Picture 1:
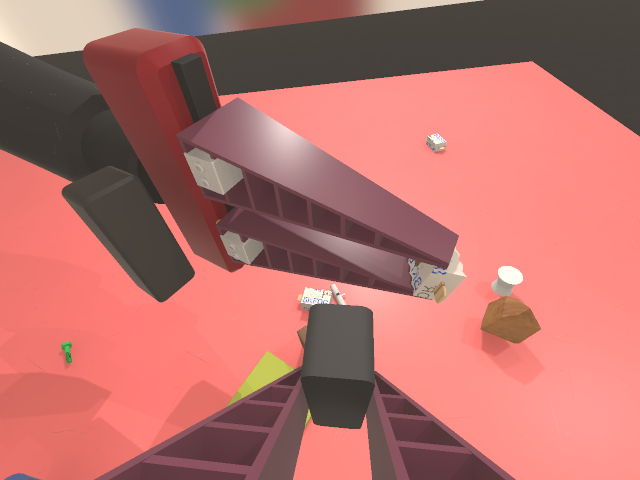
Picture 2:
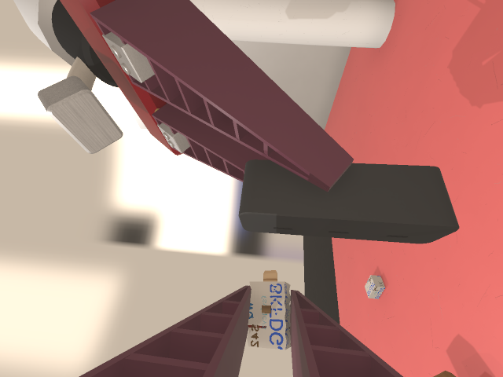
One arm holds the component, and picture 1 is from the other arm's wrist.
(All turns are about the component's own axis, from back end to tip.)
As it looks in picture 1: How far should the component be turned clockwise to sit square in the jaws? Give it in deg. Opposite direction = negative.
-14
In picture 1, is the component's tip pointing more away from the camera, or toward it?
Toward
